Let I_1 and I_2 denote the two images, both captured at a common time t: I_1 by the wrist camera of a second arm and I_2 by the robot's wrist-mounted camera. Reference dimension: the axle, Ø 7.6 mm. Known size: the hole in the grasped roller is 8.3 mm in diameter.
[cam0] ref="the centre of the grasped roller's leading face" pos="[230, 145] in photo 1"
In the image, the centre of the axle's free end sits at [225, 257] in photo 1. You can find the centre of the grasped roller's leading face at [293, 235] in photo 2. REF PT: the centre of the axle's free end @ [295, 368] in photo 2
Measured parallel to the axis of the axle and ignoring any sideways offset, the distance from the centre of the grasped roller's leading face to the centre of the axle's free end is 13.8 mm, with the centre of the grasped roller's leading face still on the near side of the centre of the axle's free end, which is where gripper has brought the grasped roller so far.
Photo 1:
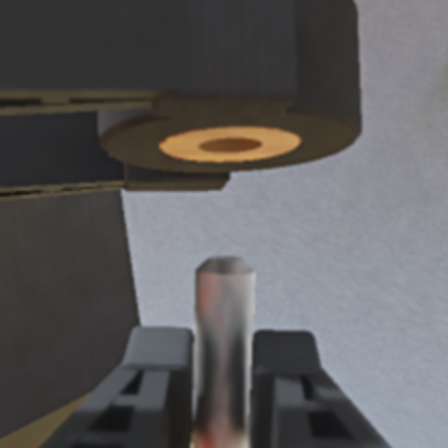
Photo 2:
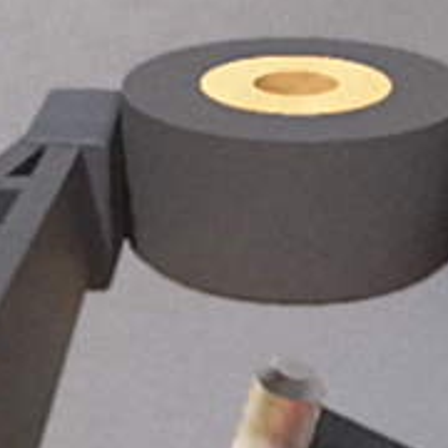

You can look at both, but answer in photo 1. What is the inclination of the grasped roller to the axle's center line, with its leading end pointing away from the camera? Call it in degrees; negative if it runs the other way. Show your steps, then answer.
If it were straight, the grasped roller would be seen about 89° from end-on
It's seen about 104° from end-on
Its back end leans 104 - 89 = 15° away from the camera, so its leading end points toward the camera
=> -15
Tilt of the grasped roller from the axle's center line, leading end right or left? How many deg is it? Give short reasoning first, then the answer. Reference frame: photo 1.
Leading end at [230, 145]
10 mm back along its center line: [227, 67]
If it were straight, that would be at [232, 63]
The difference has a component of 5.1 px left
At about 7.95 px/mm, that's 5.1 / 7.95 = 0.6 mm
Its back end leans asin(0.6 / 10) = 3° that way, so its leading end points right
=> 3 deg right
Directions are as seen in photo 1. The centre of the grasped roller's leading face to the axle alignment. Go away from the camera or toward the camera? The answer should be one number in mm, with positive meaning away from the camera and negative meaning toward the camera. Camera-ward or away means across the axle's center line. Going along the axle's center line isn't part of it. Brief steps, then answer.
Photo 1: leading end at [230, 145], axle at [225, 257]
Photo 2: leading end at [293, 235], axle at [295, 368]
Let g be the gap along the axis, d the offset away from photo 1's camera, and s the offset to the right in photo 1
s ≈ 0.2 mm
In photo 1 it looks 14.2 mm out along the axis: 0.99 g + 0.11 d = 14.2
In photo 2 it looks -4.1 mm across the axis (right is positive): -1.0 d + 0.04 s = -4.1
Solving: g = 13.9 mm, d = 4.1 mm
=> -4.1
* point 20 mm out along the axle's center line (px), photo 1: [230, 93]
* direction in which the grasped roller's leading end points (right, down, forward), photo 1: [0.03, 1.00, -0.03]
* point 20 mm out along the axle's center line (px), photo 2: [349, 192]
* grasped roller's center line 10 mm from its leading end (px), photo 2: [294, 140]
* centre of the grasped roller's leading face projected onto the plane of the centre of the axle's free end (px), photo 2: [257, 355]
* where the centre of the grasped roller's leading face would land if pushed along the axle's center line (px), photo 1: [227, 254]
